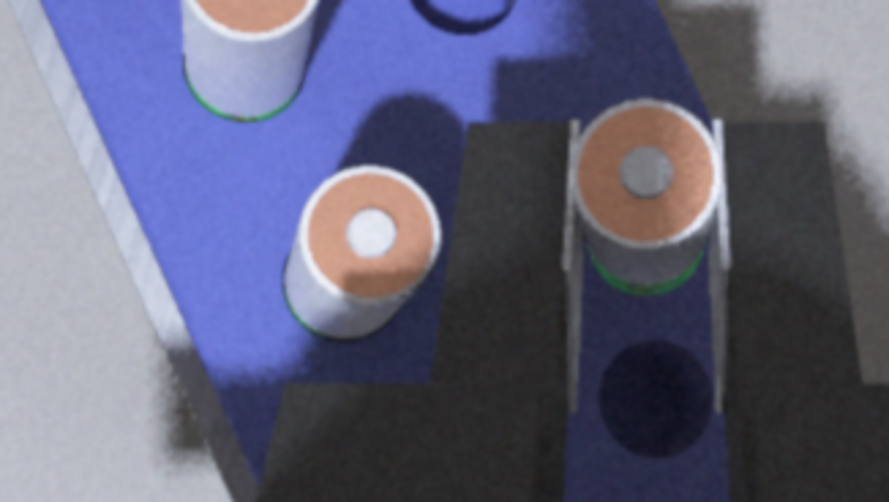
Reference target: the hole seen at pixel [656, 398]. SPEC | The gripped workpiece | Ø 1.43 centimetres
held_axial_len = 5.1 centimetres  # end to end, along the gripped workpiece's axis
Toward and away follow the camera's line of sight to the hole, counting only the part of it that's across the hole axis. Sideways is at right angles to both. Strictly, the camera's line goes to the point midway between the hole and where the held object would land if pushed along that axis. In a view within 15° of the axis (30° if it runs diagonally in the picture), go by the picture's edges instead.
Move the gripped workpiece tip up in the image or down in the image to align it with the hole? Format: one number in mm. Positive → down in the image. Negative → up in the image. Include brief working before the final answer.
Tip at [646, 237], hole at [656, 398]
Gap along the axis ≈ 9.6 mm
Pushed straight in, it lands at [627, 249]
Its miss has a component of 148.7 px up in the image
Scale that way ≈ 7.85 px/mm
Offset = 148.7 / 7.85 = 18.9 mm
So: +18.9
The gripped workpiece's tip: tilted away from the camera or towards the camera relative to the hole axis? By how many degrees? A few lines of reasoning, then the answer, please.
Tip at [646, 237]
50 mm back along its center line: [646, 173]
If it were straight, that would be at [774, 158]
The difference has a component of 118.9 px towards the camera
At about 10.02 px/mm, that's 118.9 / 10.02 = 11.9 mm
Its rear end leans asin(11.9 / 50) = 14° that way, so its tip points away from the camera
So: Away, 14°
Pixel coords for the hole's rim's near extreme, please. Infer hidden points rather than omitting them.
[603, 422]
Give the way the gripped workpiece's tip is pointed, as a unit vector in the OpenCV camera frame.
[0.00, 0.14, 0.99]
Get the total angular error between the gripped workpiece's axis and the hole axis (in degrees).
14°
